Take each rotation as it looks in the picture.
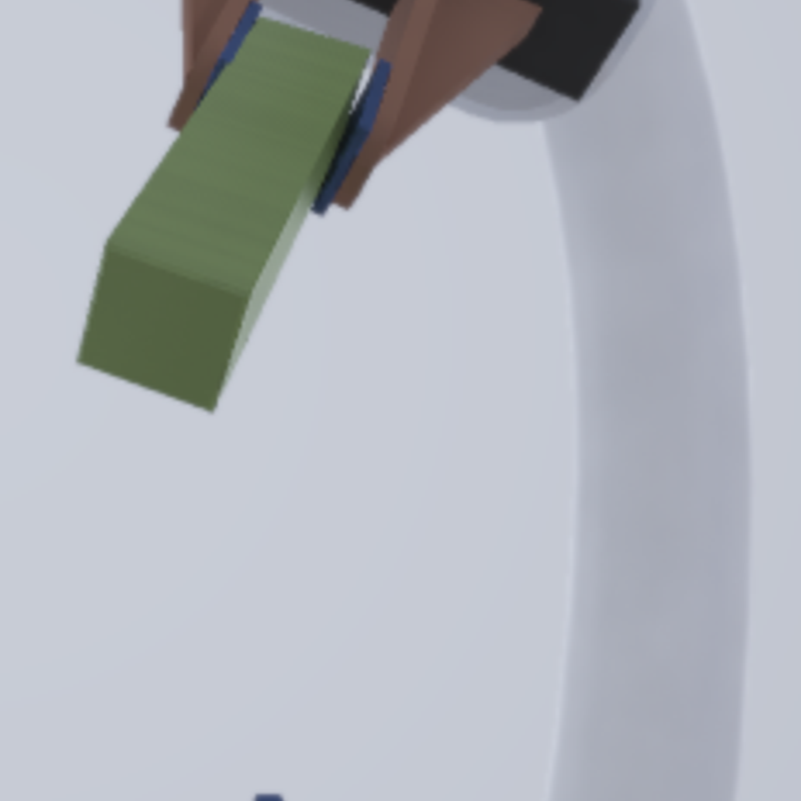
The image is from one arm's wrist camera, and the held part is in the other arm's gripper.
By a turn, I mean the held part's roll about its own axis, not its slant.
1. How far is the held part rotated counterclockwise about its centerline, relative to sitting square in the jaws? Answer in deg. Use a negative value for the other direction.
9
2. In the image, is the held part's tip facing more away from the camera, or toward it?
toward
